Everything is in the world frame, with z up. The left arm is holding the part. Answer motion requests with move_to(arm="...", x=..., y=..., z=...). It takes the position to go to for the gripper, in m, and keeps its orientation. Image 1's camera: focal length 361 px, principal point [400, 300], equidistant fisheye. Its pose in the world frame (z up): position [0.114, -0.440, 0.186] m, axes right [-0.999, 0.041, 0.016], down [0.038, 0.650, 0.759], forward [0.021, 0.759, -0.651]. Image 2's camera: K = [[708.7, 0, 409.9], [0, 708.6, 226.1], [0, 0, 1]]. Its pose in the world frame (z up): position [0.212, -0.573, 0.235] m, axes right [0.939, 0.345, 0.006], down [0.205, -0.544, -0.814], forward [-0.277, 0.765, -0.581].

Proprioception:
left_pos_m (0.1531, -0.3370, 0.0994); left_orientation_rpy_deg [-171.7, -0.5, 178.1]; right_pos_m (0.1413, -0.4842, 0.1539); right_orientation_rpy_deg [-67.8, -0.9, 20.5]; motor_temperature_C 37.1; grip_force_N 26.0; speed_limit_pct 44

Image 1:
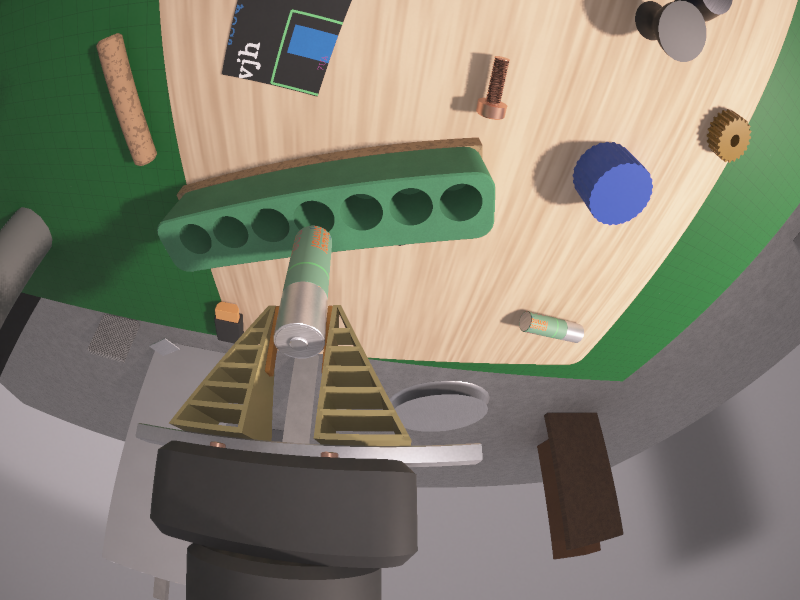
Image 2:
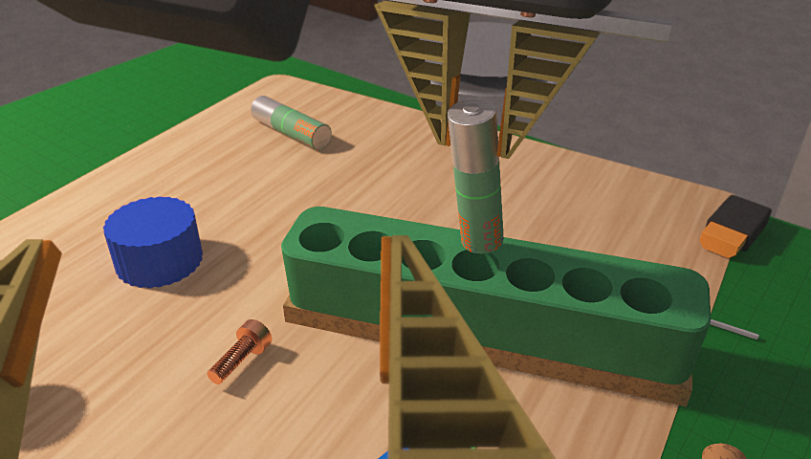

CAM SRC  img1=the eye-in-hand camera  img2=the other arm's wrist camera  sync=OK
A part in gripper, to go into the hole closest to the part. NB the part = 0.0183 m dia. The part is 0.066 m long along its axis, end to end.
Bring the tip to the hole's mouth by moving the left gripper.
move_to(arm="left", x=0.1527, y=-0.3446, z=0.0913)
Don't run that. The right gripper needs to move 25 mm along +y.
move_to(arm="right", x=0.1413, y=-0.4592, z=0.1539)
